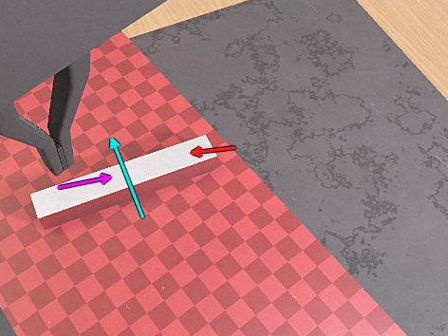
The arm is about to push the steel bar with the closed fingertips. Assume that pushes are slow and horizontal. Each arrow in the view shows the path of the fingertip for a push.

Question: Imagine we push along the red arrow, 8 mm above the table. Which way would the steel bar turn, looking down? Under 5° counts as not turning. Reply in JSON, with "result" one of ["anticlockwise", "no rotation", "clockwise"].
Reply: {"result": "no rotation"}
